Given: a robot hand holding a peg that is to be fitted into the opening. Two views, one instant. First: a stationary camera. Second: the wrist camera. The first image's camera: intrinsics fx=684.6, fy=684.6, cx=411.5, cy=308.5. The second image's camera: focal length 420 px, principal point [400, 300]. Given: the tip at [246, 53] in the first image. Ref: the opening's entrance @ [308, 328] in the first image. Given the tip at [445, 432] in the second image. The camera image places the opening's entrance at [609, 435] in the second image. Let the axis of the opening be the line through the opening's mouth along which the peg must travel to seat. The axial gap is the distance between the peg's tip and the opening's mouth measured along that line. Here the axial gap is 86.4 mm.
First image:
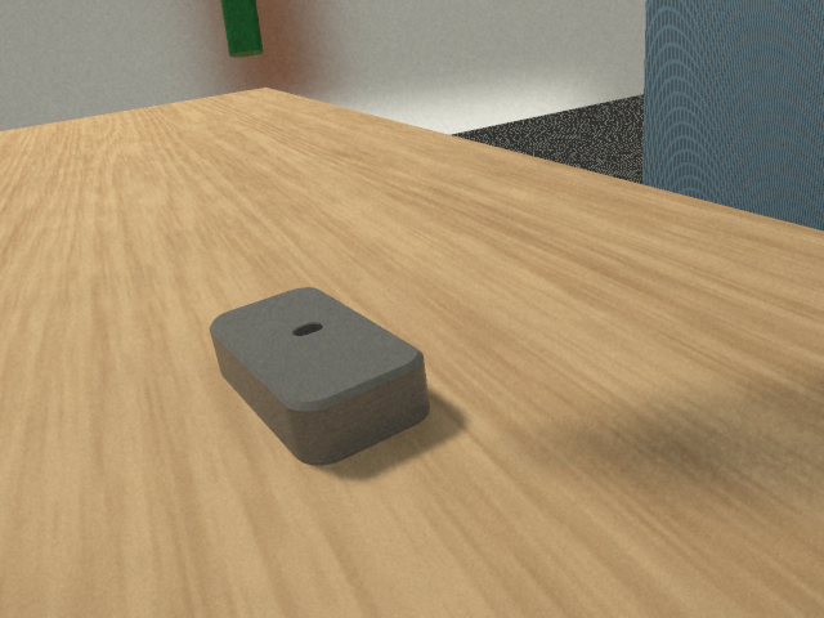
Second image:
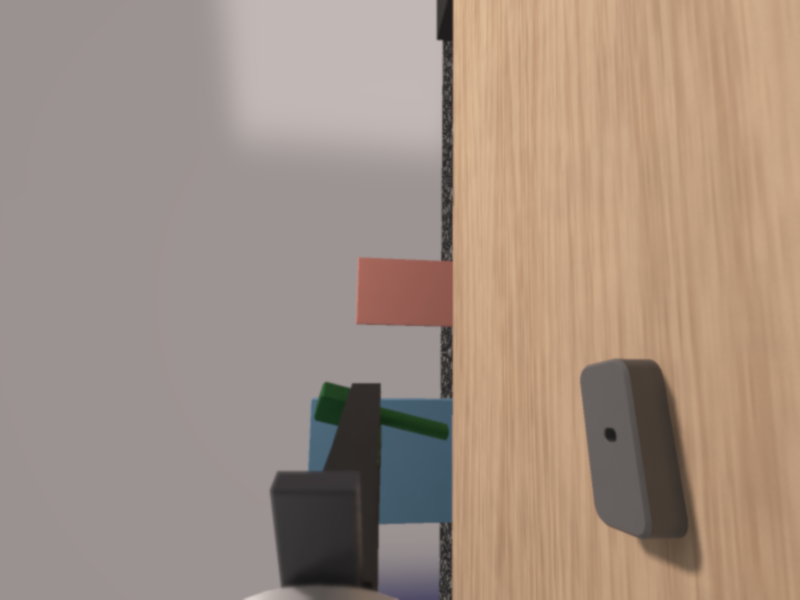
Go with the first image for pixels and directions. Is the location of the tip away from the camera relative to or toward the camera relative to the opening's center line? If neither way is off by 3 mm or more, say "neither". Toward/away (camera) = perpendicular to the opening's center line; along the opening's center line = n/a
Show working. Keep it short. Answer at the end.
The first image: tip at [246, 53], opening at [308, 328]
The second image: tip at [445, 432], opening at [609, 435]
Let g be the gap along the axis, d the offset away from the first image's camera, and s the offset to the right in the first image
s ≈ -1.7 mm
In the first image it looks 79.0 mm out along the axis: 0.91 g + 0.42 d = 79.0
In the second image it looks -1.8 mm across the axis (down is positive): -0.92 d + 0.38 s = -1.8
Solving: g = 86.2 mm, d = 1.3 mm
Answer: neither

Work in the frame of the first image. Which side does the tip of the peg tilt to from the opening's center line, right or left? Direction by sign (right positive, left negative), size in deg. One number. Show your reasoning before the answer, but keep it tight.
Tip at [246, 53]
10 mm back along its center line: [240, 16]
If it were straight, that would be at [238, 15]
The difference has a component of 1.9 px right
At about 3.67 px/mm, that's 1.9 / 3.67 = 0.5 mm
Its tail end leans asin(0.5 / 10) = 3° that way, so its tip points left
Answer: -3

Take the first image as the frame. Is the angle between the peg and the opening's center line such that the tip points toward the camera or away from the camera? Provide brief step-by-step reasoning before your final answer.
If it were straight, the peg would be seen about 87° from end-on
It's seen about 103° from end-on
Its tail end leans 103 - 87 = 16° away from the camera, so its tip points toward the camera
Answer: toward

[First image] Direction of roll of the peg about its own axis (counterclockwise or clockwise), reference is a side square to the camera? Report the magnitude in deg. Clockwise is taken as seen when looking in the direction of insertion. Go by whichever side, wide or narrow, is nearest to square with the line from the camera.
clockwise, 14°

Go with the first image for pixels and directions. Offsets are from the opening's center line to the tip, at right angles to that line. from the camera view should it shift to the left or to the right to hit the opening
to the right

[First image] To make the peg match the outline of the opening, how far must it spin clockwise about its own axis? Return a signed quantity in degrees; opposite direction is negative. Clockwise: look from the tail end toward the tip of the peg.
-34
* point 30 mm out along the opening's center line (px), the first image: [290, 243]
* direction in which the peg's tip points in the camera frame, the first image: [0.12, 0.98, 0.16]
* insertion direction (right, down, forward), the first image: [0.12, 0.90, 0.41]
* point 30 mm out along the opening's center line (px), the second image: [554, 435]
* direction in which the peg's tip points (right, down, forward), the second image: [0.94, 0.29, 0.18]
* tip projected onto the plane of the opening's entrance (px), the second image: [608, 431]
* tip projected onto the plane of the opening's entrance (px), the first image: [302, 328]

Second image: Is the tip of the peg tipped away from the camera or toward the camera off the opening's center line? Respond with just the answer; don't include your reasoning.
away

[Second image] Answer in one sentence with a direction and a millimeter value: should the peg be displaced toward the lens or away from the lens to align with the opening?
It should be displaced 1.1 mm toward the lens.
